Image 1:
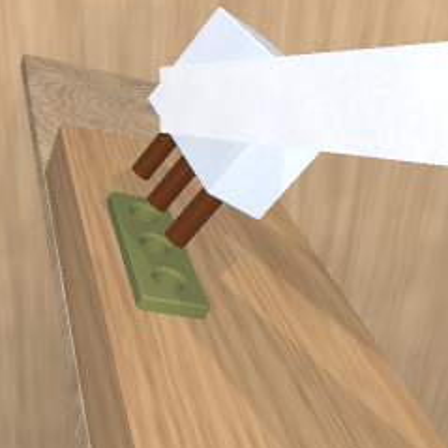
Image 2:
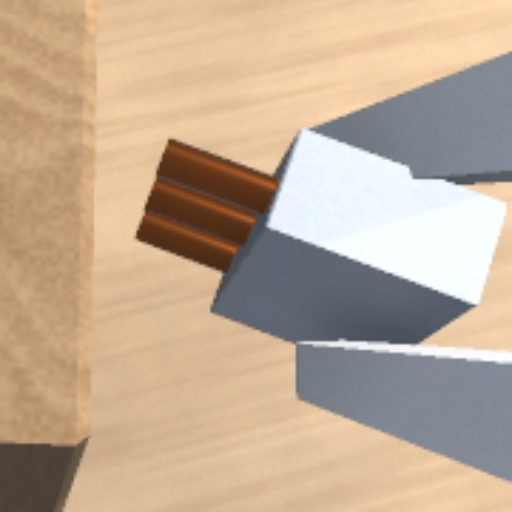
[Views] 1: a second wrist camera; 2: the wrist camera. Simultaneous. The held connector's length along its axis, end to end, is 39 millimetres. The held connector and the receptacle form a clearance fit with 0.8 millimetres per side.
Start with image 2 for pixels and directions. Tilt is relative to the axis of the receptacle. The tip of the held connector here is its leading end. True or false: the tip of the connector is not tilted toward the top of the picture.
False
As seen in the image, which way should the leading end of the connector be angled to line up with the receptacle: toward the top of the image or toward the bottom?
bottom
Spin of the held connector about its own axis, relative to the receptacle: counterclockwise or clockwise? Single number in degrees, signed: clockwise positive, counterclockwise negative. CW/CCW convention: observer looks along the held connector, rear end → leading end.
-5
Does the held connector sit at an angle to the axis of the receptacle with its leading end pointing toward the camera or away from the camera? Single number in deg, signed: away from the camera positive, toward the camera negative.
+8
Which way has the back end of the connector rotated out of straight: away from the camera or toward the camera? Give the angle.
Toward the camera, 8°
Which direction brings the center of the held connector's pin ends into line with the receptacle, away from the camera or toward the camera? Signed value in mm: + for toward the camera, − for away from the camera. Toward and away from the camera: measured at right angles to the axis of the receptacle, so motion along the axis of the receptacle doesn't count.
+1.3
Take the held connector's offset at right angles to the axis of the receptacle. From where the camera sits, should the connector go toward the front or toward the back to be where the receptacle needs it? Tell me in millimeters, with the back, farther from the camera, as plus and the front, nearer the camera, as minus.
-1.3 mm
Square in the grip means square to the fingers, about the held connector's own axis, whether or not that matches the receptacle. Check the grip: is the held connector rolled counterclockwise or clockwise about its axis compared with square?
clockwise
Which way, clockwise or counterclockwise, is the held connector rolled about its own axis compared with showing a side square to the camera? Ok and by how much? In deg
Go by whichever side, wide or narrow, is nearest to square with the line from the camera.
clockwise, 22°
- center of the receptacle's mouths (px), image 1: (155, 243)
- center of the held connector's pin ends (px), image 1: (156, 204)
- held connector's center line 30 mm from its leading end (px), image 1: (249, 92)
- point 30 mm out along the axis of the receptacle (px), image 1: (204, 121)
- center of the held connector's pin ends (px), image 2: (150, 192)
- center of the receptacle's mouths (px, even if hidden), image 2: (76, 212)
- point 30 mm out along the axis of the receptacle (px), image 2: (306, 223)
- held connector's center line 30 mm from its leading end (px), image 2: (368, 274)
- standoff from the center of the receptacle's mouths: 9.6 mm
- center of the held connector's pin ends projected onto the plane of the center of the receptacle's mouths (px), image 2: (77, 188)
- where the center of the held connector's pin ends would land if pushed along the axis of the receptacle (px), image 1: (141, 241)
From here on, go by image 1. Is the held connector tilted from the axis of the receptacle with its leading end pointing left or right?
left
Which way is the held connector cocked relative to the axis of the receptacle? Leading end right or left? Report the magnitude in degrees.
left, 17°
